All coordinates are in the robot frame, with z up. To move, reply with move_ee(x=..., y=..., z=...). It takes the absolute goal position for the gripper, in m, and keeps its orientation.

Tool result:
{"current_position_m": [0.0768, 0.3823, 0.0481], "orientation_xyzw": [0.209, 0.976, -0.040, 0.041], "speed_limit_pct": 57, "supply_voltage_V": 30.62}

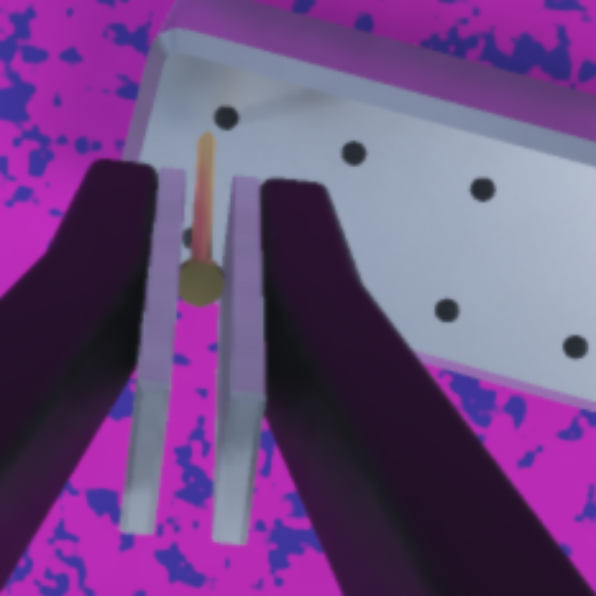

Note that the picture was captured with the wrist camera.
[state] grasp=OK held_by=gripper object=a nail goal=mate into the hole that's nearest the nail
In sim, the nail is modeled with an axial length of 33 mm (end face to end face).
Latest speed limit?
57%
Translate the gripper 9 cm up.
move_ee(x=0.0768, y=0.3823, z=0.1381)
